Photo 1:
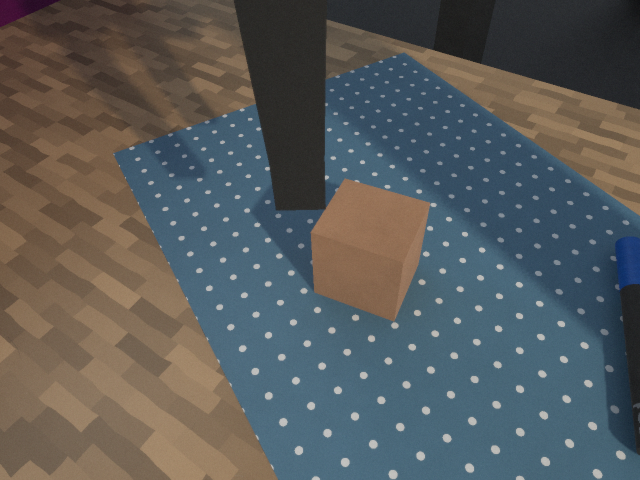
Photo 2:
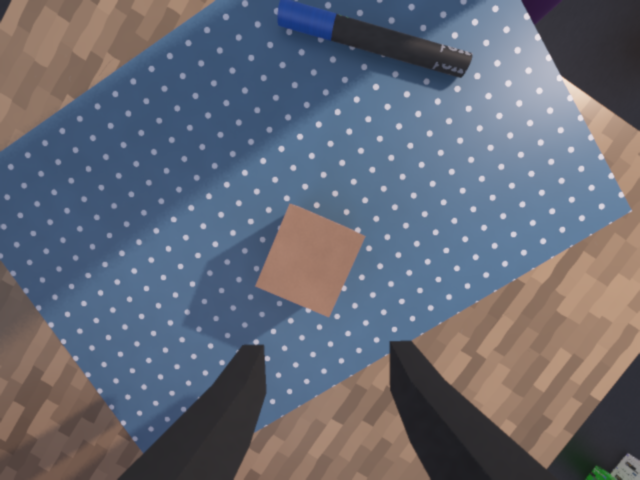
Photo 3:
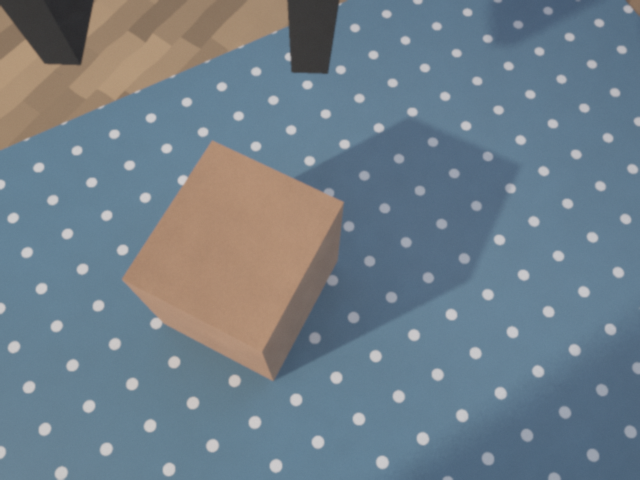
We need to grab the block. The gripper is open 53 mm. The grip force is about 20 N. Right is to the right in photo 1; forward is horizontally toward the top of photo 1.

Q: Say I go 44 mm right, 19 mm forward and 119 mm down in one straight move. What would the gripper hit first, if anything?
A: The block
